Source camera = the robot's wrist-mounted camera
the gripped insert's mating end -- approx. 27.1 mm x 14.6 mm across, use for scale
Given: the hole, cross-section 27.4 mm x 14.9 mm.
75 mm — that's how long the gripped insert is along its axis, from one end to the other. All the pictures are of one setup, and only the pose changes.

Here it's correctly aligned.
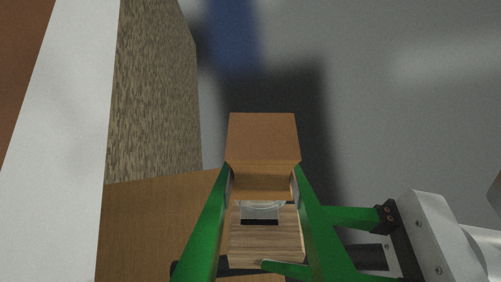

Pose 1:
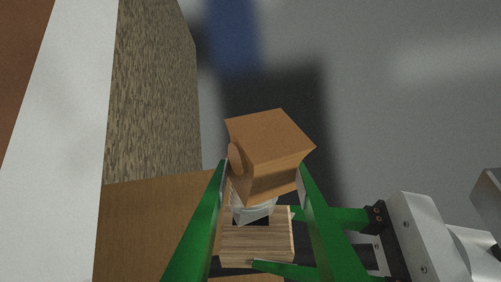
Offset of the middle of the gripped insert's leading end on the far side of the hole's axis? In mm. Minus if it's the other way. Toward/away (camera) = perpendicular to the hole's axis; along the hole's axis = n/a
-4.2

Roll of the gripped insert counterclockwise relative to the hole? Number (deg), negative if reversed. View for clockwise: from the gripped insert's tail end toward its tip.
+28

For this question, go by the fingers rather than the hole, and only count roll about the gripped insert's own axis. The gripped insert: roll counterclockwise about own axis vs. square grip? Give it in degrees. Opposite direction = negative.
+28

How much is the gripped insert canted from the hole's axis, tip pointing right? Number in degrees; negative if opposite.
-8

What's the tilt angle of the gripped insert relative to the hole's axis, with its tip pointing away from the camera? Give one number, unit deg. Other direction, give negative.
-2
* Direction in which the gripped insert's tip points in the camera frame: [-0.12, 0.73, 0.67]

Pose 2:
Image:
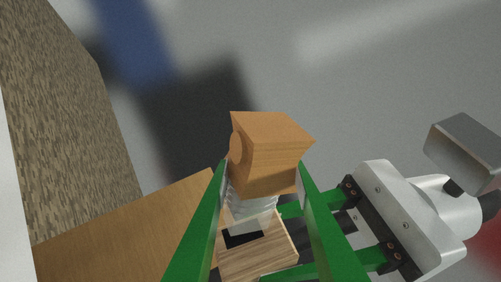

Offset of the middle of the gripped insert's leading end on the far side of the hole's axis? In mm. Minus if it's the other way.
+0.3

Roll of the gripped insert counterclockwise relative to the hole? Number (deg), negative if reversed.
+1

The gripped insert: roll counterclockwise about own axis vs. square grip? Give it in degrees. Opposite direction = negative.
+24

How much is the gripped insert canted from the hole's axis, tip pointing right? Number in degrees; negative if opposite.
-13

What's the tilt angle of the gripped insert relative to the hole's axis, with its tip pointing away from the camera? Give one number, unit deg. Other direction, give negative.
-15
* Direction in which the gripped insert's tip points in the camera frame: [-0.19, 0.86, 0.48]

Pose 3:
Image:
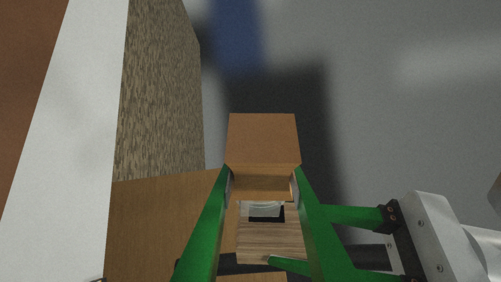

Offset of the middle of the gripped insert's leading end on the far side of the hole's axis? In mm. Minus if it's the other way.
-3.3

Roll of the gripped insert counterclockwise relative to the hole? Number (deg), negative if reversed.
+1

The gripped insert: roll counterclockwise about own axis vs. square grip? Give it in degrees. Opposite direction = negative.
0

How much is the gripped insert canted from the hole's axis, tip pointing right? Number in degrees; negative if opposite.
0

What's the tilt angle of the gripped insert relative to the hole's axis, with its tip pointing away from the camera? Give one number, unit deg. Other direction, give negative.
+2
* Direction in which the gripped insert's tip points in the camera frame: [0.01, 0.68, 0.74]

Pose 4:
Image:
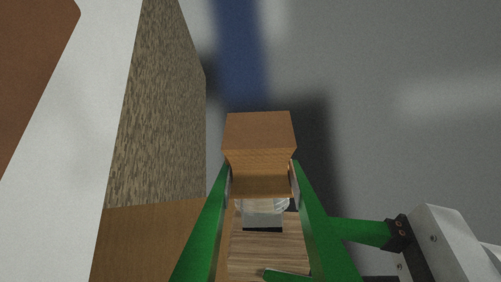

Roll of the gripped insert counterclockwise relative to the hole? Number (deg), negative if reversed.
+2

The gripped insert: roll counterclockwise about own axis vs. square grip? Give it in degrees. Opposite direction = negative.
0

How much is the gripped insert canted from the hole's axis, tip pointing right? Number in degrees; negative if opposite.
+3

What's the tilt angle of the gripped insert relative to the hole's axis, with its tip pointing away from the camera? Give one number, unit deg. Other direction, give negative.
-2
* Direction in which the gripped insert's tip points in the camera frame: [0.06, 0.81, 0.59]

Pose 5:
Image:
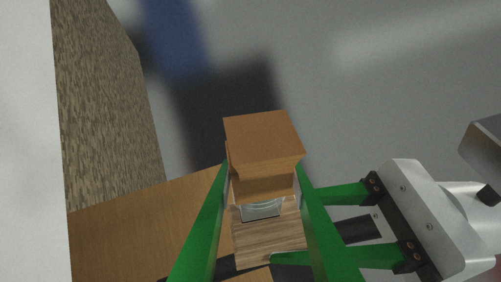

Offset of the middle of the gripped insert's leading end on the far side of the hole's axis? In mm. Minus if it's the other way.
0.0

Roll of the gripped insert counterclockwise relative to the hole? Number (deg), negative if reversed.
0

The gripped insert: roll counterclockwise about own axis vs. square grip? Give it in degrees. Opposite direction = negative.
+13

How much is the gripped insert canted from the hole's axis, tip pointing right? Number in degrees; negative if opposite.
0

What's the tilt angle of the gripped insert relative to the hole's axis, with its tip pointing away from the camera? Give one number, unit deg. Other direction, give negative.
0
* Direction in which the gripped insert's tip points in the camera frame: [0.01, 0.70, 0.71]
